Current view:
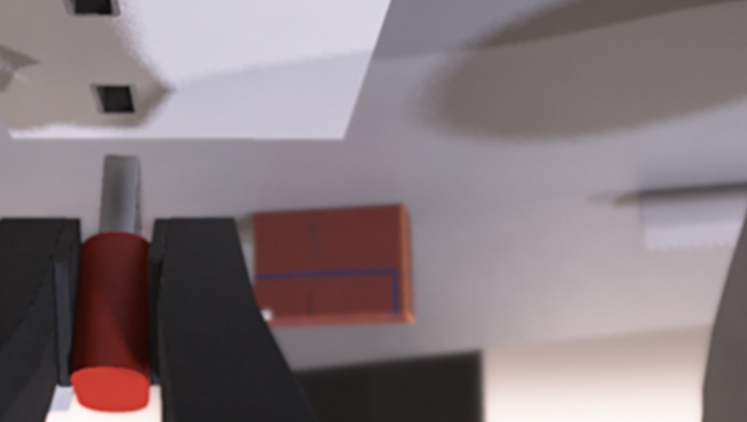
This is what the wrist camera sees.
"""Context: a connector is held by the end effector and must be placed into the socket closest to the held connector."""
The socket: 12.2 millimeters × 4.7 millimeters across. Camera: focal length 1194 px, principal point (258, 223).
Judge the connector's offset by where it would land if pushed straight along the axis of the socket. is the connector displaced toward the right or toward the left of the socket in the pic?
toward the right

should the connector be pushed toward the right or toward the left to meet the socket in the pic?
toward the left

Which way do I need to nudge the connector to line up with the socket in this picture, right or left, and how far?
Left, 1.4 mm

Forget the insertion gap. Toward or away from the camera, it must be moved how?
Away from the camera

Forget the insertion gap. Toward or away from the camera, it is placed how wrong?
Too much toward the camera

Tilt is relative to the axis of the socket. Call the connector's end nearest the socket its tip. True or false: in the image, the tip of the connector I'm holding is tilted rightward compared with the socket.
True

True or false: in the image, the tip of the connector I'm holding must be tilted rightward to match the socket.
False

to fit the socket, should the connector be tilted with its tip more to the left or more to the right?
left

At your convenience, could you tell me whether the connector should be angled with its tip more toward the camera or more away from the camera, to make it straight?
Toward
